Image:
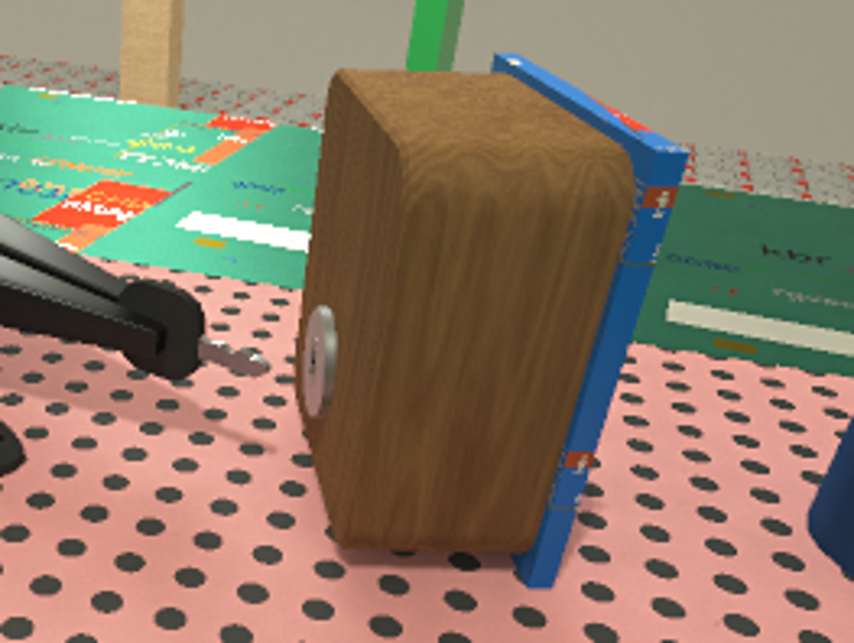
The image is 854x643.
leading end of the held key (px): (268, 369)
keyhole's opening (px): (313, 362)
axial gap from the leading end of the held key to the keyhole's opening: 12 mm
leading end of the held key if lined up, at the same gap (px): (266, 361)
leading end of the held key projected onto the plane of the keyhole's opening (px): (315, 370)

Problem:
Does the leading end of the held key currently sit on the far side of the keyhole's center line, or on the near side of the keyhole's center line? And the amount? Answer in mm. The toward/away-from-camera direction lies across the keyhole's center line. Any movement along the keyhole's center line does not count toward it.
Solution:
Can't tell exactly from this view: somewhere between 13 mm to the near side and 5 mm to the far side. I'd look again from closer, or from another side.

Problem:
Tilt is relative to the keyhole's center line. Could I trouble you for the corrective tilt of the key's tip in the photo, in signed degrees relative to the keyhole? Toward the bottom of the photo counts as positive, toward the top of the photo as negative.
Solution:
-17°

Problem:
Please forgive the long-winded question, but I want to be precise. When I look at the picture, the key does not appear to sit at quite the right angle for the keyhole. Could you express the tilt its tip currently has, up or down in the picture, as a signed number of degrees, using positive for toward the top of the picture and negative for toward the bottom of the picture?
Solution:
-17°

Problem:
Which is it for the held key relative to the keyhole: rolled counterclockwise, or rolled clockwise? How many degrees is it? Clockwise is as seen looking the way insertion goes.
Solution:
Unclear from this view: somewhere between 29 deg clockwise and 30 deg counterclockwise. A closer look or another angle would help.

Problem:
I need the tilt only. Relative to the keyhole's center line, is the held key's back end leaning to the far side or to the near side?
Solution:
far side
